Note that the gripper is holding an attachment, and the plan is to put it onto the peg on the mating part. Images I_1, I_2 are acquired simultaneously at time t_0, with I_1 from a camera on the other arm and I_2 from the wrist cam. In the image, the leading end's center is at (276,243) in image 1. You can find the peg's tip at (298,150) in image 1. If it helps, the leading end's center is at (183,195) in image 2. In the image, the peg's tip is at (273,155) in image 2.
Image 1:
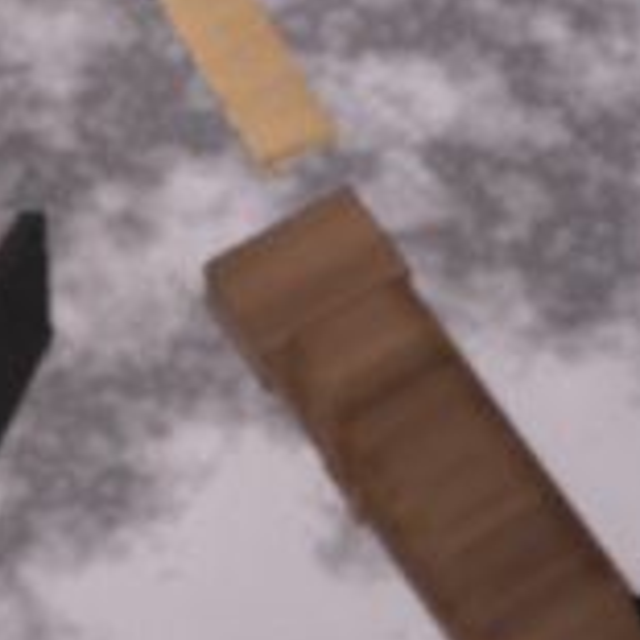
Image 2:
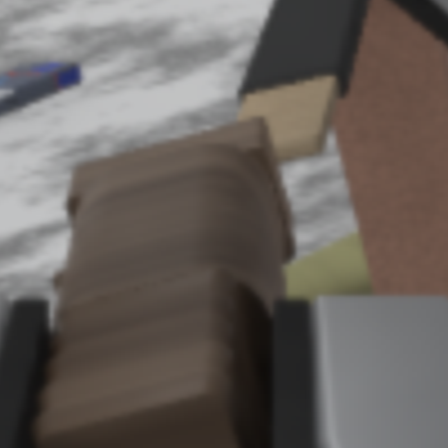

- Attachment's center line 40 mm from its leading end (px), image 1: (538,614)
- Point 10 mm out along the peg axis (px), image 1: (351,238)
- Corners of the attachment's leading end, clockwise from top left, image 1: (200,262), (349,179), (347,226), (204,307)
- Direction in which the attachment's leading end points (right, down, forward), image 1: [-0.56, -0.76, 0.33]
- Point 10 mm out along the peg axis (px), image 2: (262,189)
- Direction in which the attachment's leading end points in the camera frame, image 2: [0.00, -0.31, 0.95]
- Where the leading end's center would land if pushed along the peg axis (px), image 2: (194,169)
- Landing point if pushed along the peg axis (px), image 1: (235,175)
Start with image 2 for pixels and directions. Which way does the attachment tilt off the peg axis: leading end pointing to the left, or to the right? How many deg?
Left, 4 degrees
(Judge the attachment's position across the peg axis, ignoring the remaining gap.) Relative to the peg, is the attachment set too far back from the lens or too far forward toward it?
Too far back from the lens, 3 mm.
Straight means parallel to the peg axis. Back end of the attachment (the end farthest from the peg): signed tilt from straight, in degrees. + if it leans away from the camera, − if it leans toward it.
-2°
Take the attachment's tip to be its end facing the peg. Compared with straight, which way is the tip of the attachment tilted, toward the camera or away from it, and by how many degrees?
Away from the camera, 2°
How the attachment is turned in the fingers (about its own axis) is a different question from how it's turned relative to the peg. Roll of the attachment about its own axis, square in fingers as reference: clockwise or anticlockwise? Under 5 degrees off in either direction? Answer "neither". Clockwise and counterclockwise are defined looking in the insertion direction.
Anticlockwise
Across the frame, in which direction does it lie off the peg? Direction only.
left
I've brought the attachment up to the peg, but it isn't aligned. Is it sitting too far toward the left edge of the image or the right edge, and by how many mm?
The left edge, 5 mm
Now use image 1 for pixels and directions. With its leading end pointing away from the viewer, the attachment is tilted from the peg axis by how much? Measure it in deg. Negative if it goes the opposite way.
-2
